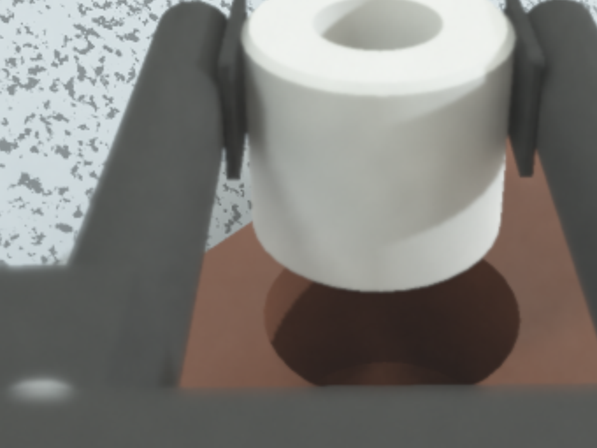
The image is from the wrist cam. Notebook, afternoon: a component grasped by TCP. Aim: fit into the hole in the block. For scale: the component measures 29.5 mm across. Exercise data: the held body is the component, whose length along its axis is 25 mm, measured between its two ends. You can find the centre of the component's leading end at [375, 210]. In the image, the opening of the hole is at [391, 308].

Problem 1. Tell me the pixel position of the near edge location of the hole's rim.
[391, 404]
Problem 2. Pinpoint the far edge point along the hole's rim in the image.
[391, 231]
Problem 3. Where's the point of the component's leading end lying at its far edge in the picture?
[377, 145]
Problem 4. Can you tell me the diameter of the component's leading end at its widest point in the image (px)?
246 px
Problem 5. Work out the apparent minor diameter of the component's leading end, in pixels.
146 px
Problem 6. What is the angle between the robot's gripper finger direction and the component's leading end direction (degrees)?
90°
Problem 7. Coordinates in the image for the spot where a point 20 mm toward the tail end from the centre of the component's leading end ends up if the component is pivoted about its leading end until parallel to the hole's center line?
[376, 61]
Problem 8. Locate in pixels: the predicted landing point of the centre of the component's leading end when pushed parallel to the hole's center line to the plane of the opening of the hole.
[375, 308]
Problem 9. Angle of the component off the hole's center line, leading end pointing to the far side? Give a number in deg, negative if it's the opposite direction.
0
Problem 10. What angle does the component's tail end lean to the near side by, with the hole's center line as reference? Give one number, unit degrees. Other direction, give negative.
0
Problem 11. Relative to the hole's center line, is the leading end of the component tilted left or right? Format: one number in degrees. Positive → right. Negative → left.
0
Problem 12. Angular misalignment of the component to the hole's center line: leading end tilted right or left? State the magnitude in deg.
0°
